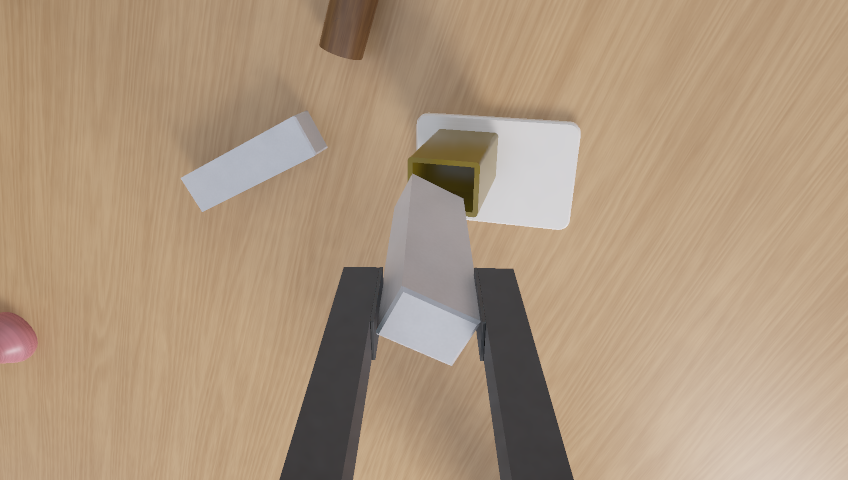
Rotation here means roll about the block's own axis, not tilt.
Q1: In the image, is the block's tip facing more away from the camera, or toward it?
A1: Away

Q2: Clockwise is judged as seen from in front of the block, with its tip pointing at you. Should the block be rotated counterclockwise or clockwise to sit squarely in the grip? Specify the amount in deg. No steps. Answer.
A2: Clockwise, 27 degrees
